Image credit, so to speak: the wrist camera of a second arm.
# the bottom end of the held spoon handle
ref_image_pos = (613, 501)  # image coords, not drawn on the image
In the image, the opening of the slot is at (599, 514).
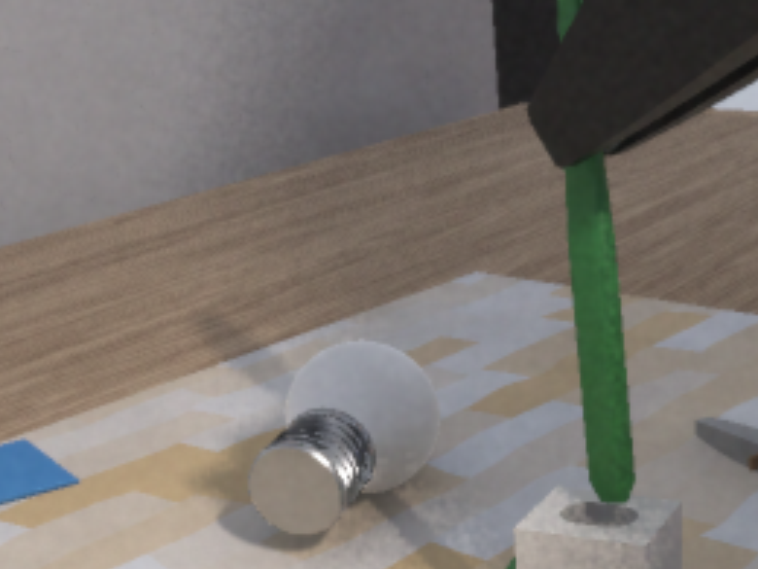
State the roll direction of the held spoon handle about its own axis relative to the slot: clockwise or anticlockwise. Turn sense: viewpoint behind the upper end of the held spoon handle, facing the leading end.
Clockwise

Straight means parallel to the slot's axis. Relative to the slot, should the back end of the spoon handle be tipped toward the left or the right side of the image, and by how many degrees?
Toward the right side, 3 degrees

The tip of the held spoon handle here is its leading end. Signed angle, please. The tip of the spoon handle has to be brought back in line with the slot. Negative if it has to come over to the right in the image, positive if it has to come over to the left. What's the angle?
3°

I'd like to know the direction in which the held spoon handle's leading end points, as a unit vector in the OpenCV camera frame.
[0.08, 0.97, 0.25]

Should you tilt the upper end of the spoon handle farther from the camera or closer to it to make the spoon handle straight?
closer

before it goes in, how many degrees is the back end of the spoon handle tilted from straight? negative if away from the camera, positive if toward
-11°

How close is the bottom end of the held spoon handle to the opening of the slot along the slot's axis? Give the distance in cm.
0.25 cm

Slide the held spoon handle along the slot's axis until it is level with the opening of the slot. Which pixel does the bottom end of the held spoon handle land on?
(614, 513)

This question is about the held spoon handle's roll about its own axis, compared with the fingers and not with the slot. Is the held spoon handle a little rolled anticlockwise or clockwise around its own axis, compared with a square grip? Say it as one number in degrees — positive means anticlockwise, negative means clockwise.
-3

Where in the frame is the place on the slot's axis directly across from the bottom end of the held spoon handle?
(598, 502)

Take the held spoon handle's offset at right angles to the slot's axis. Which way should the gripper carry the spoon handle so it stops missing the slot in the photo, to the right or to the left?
It should carry it to the left.

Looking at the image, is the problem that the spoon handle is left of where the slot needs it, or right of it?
It's right of it.

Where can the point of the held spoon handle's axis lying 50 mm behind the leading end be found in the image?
(590, 231)

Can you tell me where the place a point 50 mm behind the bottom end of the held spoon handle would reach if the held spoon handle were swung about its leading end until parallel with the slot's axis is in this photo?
(605, 237)

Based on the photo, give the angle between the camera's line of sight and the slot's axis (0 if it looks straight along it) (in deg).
66 degrees

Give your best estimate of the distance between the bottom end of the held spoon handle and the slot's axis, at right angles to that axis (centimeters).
0.29 cm
